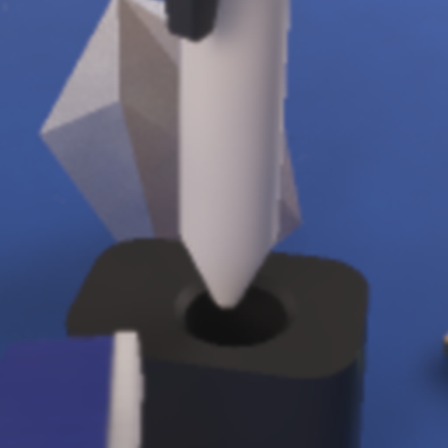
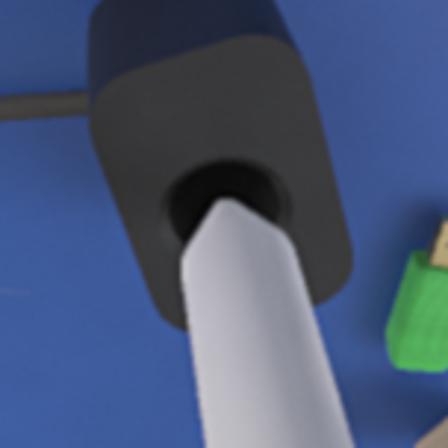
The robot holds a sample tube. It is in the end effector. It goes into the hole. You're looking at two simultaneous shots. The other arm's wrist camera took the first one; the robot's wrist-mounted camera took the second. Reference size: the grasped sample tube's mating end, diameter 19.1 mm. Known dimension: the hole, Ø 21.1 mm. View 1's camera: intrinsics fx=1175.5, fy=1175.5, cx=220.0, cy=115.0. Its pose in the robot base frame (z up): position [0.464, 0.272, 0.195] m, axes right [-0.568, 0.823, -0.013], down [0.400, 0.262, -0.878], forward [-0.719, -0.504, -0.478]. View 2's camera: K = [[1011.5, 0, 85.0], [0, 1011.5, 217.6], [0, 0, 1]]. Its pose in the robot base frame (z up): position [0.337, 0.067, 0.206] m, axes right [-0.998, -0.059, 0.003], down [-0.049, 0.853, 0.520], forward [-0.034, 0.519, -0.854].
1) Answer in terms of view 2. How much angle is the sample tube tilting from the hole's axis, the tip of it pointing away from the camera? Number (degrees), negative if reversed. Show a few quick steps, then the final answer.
If it were straight, the sample tube would be seen about 32° from end-on
It's seen about 34° from end-on
Its tail end leans 34 - 32 = 2° further from the camera, so its tip points nearer to the camera
Answer: -2
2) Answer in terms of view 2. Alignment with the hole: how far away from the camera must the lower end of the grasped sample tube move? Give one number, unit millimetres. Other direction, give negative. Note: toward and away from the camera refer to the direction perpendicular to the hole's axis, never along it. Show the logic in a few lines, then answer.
View 2: tip at (226, 210), hole at (225, 215)
View 1: tip at (227, 299), hole at (235, 307)
Let g be the gap along the axis, d the offset away from view 2's camera, and s the offset to the right in view 2
s ≈ 0.4 mm
In view 2 it looks -0.8 mm out along the axis: 0.53 g + 0.85 d = -0.8
In view 1 it looks 1.6 mm out along the axis: 0.79 g - 0.16 d + 0.59 s = 1.6
Solving: g = 1.4 mm, d = -1.8 mm
Answer: 1.8
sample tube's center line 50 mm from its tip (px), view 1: (232, 84)
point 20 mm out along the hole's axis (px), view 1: (234, 226)
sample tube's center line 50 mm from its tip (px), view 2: (268, 401)
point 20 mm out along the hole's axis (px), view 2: (239, 276)
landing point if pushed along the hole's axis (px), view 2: (225, 206)
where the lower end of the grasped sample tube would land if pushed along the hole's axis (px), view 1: (227, 305)
